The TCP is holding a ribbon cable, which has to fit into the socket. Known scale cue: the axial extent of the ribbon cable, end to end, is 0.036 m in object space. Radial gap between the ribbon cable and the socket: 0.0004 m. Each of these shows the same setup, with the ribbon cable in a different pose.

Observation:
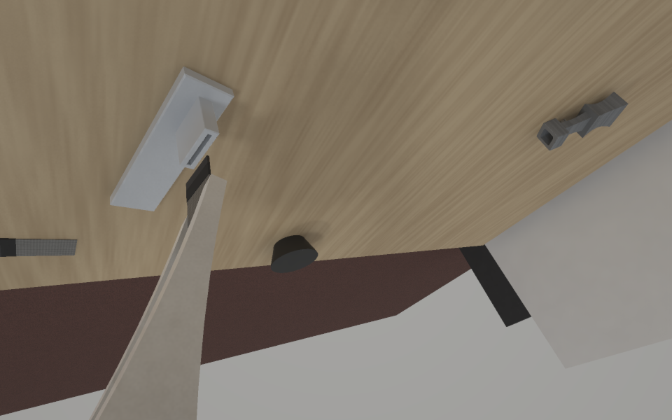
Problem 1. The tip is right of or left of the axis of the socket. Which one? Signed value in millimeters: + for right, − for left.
-2
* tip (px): [197, 170]
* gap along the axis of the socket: 10 mm

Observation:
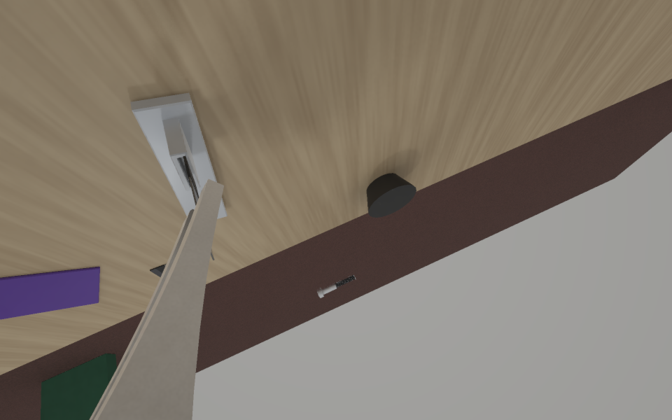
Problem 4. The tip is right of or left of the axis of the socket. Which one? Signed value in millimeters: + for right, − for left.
1
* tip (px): [189, 170]
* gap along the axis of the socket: 3 mm
